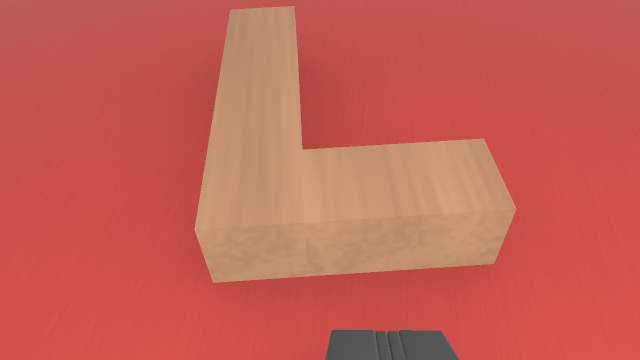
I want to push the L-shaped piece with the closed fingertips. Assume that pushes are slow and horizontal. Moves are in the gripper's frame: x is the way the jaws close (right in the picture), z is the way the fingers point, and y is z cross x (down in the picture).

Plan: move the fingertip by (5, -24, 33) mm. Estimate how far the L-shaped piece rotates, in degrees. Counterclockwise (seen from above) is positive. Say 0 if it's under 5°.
8

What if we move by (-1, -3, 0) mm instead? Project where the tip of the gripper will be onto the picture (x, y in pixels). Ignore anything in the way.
(382, 347)
